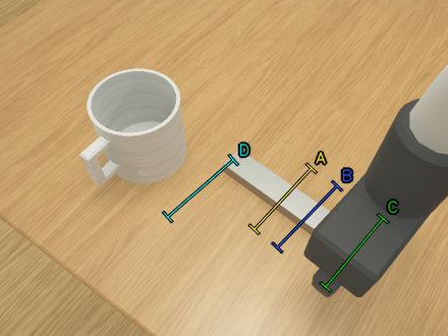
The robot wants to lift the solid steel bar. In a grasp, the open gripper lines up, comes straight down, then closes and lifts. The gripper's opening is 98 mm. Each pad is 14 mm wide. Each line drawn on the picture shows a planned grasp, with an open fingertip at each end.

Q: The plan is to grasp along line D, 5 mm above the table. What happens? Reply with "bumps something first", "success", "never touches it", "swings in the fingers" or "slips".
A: bumps something first
